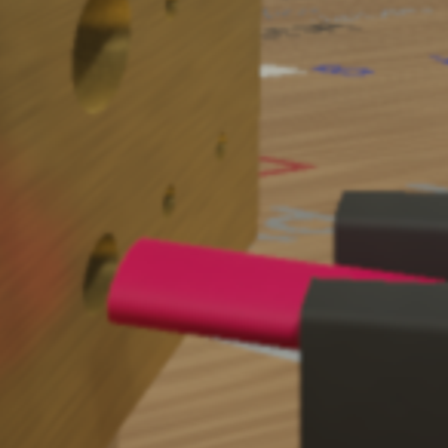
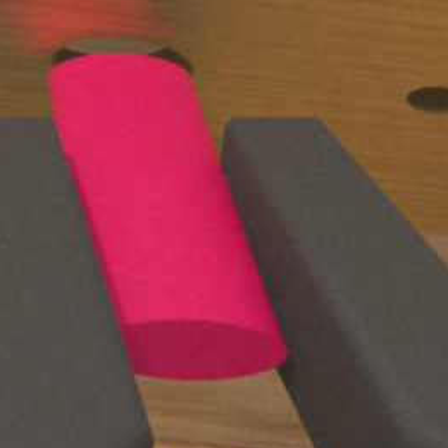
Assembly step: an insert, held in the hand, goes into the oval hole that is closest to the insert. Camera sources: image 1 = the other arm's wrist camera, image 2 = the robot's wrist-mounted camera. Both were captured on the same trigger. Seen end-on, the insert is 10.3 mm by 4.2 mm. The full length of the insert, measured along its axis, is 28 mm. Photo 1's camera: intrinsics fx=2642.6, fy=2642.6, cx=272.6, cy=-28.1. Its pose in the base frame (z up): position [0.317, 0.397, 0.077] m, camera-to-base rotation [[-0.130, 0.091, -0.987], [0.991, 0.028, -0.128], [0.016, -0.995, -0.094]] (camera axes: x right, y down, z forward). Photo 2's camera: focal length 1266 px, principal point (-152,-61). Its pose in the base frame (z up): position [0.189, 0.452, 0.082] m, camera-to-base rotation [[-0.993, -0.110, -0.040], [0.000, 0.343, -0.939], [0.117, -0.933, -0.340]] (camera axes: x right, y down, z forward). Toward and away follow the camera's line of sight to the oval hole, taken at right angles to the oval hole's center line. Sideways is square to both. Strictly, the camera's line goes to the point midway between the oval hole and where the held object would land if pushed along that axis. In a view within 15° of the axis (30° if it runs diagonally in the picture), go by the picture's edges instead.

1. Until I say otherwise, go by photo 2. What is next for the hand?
Swing the insert's back end 5° right and 3° toward the camera, pivoting on its tip. Roll it 7° clockwise, as seen from its back end. Move the insert 0.6 mm right. Then slide it straight in.
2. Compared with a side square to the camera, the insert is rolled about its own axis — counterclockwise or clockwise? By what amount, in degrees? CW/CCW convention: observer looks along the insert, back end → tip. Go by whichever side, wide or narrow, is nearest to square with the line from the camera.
17° clockwise
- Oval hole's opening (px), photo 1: (100,273)
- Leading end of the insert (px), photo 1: (128,280)
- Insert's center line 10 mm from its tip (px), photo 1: (293,304)
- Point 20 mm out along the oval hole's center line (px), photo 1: (435,288)
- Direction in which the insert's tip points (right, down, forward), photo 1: [-0.98, -0.12, 0.17]
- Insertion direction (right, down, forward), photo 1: [-0.99, -0.03, 0.13]
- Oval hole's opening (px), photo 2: (123,66)
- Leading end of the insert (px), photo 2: (119,78)
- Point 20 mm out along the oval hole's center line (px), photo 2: (192,214)
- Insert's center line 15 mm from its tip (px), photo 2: (151,205)
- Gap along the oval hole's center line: 1.8 mm
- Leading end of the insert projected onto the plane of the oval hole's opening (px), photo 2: (114,67)
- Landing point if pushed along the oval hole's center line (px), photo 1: (98,278)
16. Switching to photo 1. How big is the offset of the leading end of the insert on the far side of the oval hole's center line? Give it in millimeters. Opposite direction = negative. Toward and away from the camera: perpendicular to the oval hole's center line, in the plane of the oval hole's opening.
-0.6
